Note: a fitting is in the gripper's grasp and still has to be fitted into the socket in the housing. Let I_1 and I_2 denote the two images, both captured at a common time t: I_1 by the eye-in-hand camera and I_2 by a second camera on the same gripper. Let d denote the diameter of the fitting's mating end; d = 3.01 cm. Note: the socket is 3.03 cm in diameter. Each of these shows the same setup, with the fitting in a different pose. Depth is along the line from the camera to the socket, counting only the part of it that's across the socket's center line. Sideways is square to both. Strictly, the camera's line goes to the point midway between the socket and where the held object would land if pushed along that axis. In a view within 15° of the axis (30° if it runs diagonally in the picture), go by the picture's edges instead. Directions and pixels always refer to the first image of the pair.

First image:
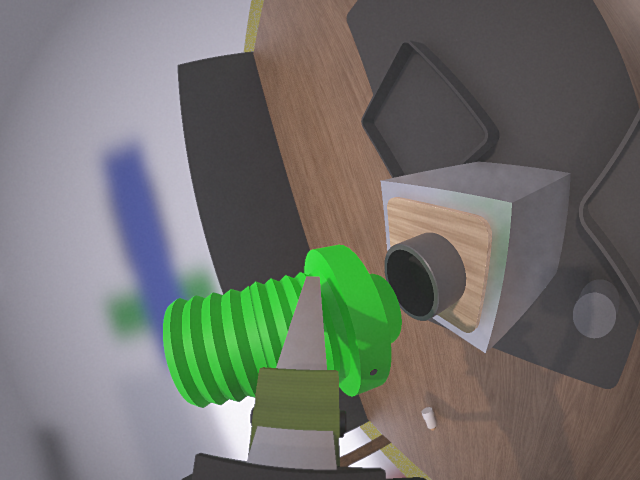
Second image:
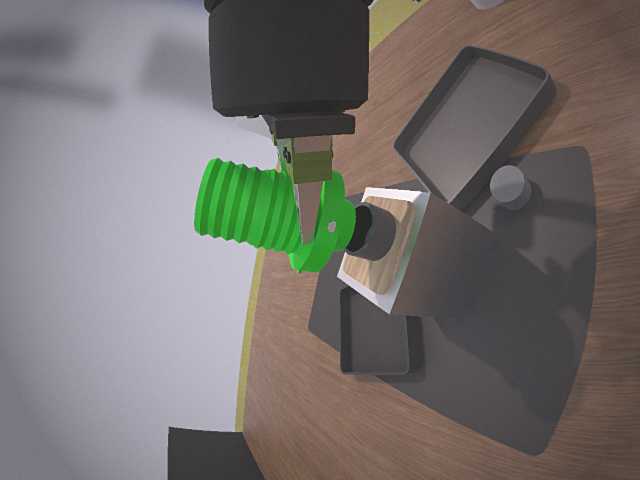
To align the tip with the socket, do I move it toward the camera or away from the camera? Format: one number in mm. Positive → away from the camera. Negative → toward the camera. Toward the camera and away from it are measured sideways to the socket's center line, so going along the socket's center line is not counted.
-5.2
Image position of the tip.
(382, 308)
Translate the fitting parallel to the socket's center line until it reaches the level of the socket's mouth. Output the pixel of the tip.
(406, 295)
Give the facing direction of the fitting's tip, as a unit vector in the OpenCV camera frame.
[0.93, -0.17, 0.32]

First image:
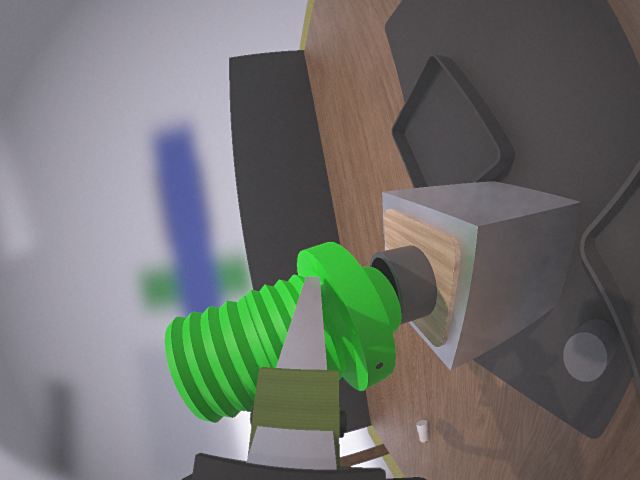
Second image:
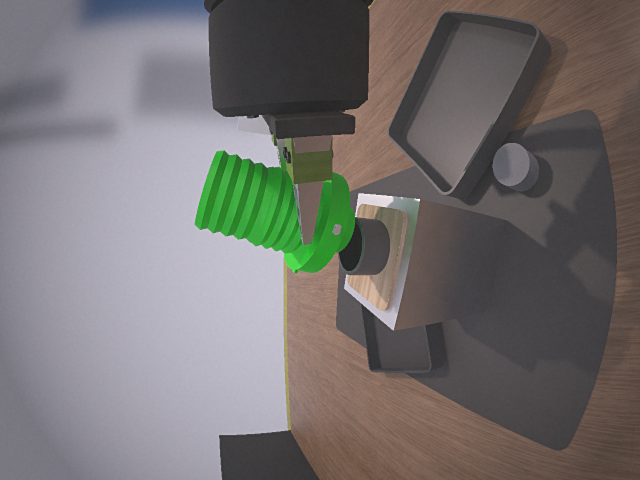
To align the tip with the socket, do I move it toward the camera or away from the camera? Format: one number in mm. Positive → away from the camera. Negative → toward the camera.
+9.1
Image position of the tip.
(379, 299)
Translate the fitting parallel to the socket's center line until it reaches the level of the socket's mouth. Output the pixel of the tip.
(393, 295)
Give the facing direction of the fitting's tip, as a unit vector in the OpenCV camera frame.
[0.89, -0.29, 0.35]

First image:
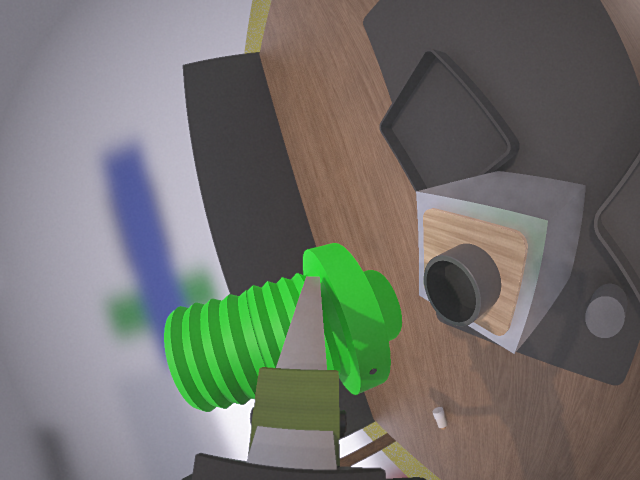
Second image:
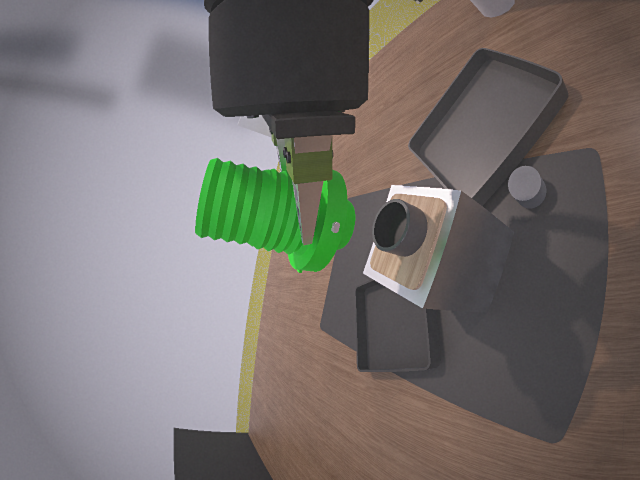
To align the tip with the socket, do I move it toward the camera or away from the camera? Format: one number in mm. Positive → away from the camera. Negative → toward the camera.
-3.9
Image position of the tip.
(382, 304)
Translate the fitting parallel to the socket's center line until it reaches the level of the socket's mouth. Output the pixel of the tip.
(434, 276)
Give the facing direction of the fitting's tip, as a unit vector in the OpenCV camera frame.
[0.93, -0.23, 0.29]

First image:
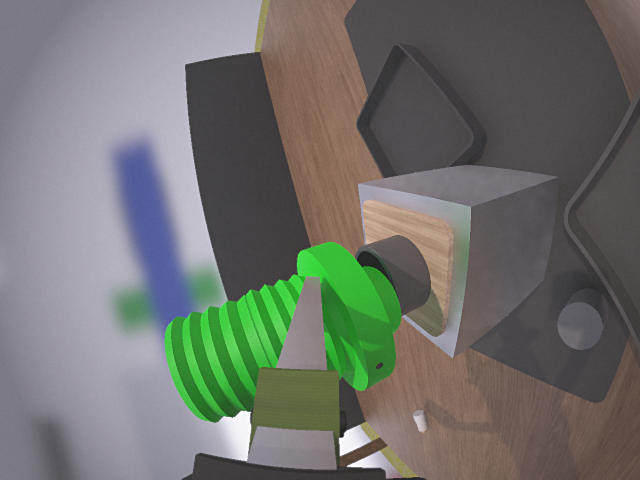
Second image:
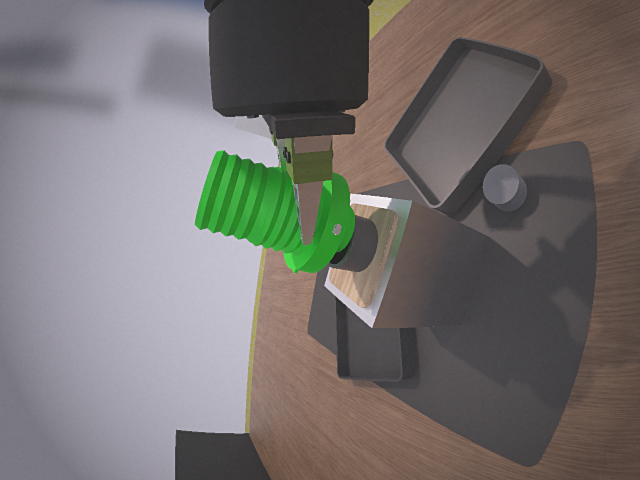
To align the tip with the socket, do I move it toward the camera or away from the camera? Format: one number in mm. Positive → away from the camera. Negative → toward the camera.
+3.7
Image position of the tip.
(379, 299)
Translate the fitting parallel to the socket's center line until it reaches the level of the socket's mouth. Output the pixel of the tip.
(382, 297)
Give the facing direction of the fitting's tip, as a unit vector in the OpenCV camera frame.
[0.89, -0.29, 0.35]

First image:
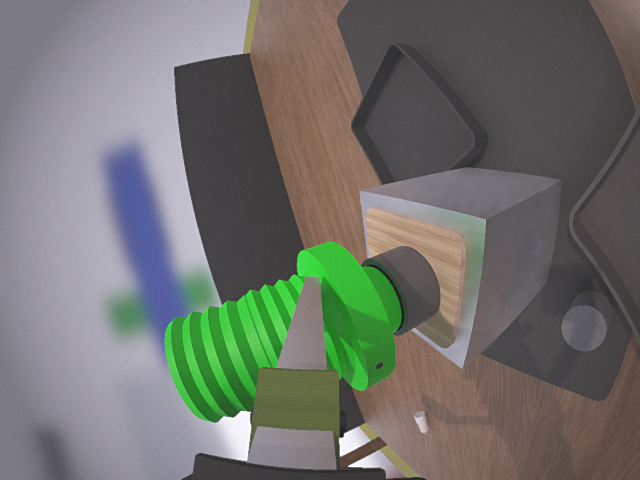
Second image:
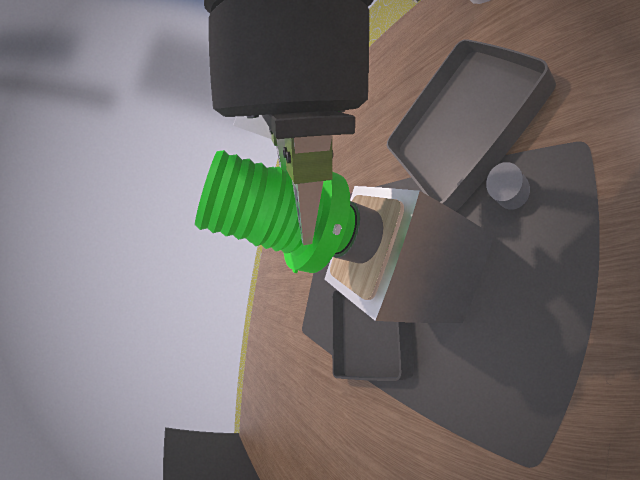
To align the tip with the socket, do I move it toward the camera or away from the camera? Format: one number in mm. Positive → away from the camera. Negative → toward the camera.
0.0
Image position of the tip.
(379, 299)
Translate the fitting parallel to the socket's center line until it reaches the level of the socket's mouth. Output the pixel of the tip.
(381, 298)
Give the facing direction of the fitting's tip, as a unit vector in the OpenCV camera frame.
[0.89, -0.29, 0.35]
